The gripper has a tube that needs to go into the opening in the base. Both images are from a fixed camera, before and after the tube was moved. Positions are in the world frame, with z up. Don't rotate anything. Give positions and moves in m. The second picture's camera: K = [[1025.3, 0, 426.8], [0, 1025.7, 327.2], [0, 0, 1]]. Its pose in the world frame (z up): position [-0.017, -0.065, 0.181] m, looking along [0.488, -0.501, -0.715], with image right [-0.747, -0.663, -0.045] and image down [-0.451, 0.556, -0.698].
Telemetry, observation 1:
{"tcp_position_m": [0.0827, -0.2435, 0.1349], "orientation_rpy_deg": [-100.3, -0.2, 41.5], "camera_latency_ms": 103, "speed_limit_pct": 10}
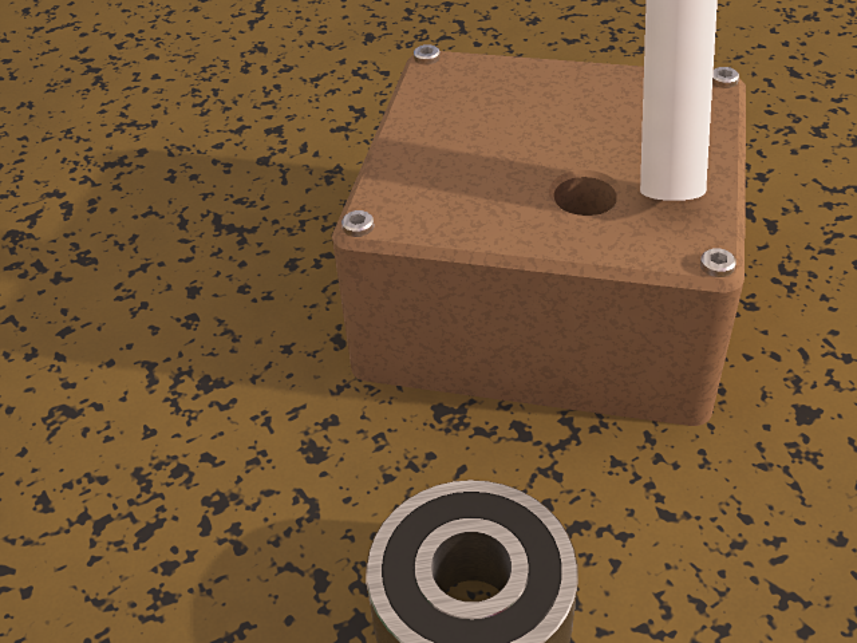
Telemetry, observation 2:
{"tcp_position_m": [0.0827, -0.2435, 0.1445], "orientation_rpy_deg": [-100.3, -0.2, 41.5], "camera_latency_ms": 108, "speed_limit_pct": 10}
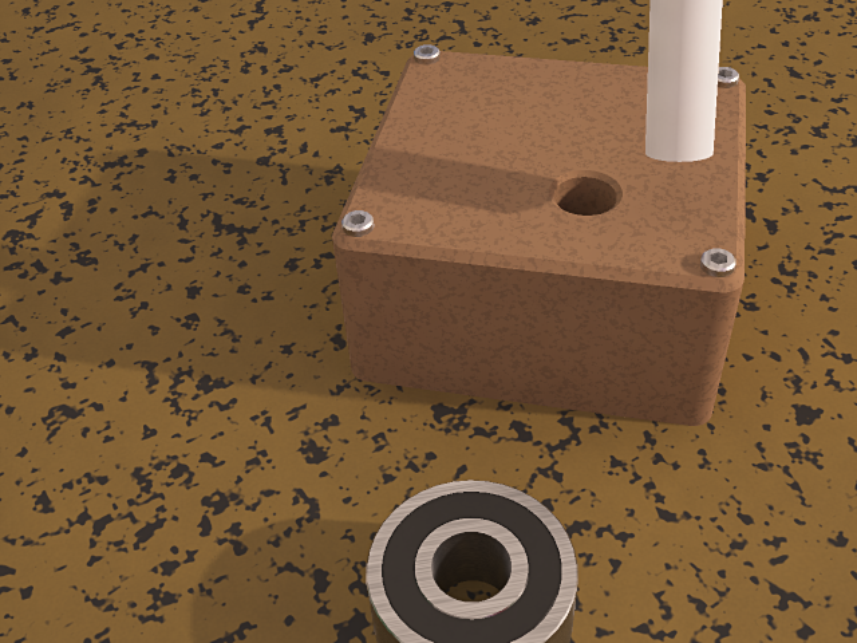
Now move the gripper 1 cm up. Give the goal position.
[0.0827, -0.2435, 0.1545]

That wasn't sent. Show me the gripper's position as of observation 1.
[0.0827, -0.2435, 0.1349]

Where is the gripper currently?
[0.0827, -0.2435, 0.1445]

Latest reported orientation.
[-100.3, -0.2, 41.5]
